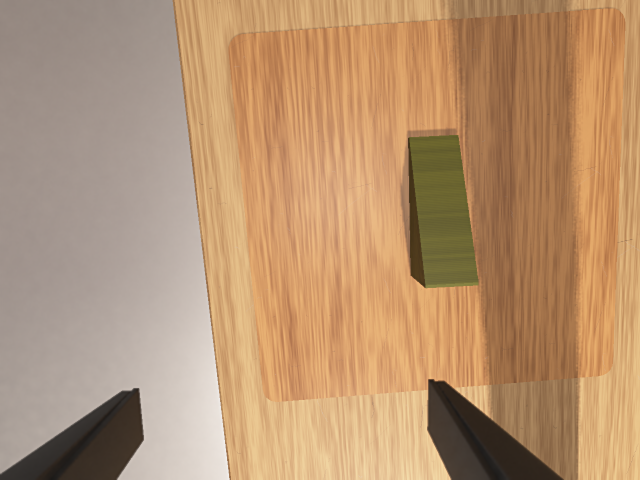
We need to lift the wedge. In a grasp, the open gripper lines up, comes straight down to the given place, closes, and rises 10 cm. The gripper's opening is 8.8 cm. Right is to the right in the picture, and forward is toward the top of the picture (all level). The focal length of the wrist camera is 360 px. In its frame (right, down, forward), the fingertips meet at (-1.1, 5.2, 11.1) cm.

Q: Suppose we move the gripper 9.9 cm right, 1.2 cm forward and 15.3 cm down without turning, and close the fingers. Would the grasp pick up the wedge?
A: Yes.
